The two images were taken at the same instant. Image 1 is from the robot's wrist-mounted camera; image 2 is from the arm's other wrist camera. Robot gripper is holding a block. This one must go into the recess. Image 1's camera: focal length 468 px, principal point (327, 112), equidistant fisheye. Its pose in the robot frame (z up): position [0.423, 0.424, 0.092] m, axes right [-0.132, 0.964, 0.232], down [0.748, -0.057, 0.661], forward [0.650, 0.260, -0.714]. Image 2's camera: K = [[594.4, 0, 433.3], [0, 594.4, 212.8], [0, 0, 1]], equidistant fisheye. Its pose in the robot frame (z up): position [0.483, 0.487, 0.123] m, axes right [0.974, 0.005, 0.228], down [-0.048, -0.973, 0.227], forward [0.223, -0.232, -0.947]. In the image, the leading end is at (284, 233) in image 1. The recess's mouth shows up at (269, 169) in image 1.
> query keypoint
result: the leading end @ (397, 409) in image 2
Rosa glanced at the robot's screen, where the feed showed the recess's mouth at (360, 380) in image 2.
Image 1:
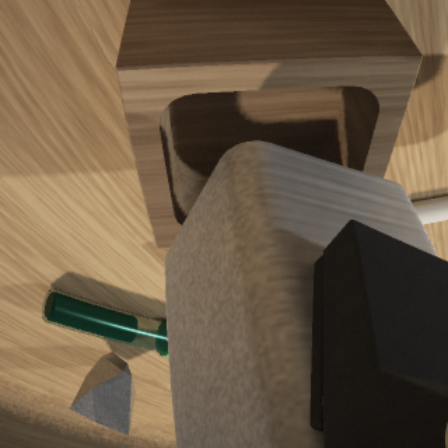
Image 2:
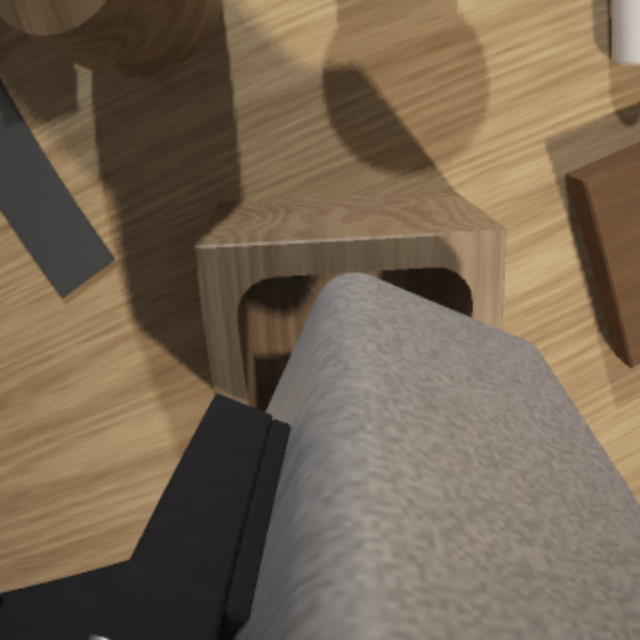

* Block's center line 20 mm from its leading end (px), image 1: (307, 328)
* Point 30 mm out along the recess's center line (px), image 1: (300, 311)
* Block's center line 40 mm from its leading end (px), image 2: (431, 614)
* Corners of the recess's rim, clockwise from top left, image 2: (232, 279), (473, 264), (467, 456), (260, 477)
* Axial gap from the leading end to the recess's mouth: 12.2 mm
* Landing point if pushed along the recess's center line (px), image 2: (385, 372)
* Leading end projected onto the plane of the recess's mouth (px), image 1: (273, 183)
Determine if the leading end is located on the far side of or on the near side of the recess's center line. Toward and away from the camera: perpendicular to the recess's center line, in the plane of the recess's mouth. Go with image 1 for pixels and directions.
Far side
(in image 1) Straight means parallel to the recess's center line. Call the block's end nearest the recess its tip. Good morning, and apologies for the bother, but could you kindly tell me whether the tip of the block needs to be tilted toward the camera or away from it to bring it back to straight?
Toward
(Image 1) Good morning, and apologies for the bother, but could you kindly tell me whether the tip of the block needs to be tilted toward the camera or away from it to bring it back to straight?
Toward
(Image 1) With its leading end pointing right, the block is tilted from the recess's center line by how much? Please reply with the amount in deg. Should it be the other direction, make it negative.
-1
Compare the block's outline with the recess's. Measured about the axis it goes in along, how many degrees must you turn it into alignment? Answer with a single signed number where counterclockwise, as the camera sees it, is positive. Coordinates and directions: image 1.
+26 degrees
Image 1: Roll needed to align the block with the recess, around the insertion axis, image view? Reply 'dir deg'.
ccw 26
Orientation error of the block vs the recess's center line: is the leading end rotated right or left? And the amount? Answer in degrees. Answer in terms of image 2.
Right, 5°
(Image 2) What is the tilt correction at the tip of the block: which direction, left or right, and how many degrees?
Left, 5°
